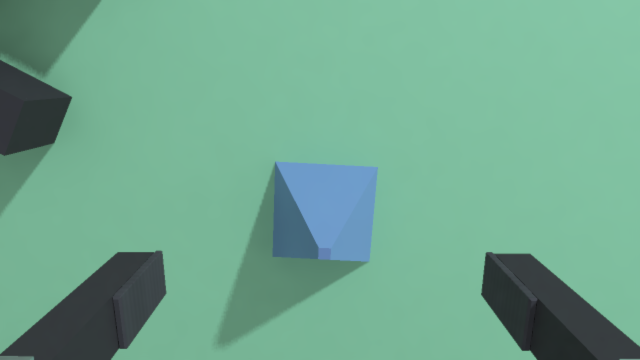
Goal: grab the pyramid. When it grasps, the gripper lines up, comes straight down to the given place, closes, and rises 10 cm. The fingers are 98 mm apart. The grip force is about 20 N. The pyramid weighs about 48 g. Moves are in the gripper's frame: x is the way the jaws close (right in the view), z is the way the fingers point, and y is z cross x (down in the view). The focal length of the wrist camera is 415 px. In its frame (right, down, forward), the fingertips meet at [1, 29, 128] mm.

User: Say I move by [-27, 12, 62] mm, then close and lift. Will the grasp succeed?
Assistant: Yes

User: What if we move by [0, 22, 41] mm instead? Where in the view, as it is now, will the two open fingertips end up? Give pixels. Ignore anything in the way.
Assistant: [205, 274] and [440, 275]

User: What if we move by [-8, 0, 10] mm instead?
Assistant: [151, 258] and [447, 259]

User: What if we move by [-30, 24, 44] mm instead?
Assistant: [136, 275] and [366, 276]

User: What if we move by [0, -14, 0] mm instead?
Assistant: [160, 228] and [487, 229]

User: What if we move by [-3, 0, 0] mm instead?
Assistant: [156, 273] and [474, 274]

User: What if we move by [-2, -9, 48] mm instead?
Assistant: [200, 199] and [435, 200]

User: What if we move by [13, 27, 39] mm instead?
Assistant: [235, 289] and [471, 290]
